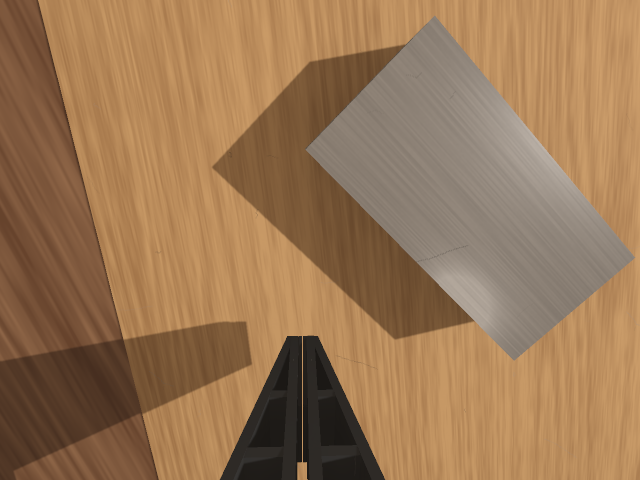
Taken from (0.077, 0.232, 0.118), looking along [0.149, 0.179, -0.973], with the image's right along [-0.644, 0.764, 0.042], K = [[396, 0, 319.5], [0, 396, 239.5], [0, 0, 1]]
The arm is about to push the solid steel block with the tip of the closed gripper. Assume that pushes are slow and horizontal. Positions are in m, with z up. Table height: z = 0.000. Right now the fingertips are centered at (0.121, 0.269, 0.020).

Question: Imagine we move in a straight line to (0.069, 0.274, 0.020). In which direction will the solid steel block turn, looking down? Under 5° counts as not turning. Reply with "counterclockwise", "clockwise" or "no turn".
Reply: no turn

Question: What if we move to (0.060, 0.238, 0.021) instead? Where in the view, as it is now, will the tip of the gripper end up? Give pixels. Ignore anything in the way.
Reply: (366, 106)

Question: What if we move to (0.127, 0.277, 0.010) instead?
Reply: (311, 373)

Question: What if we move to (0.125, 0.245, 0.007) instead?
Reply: (233, 302)
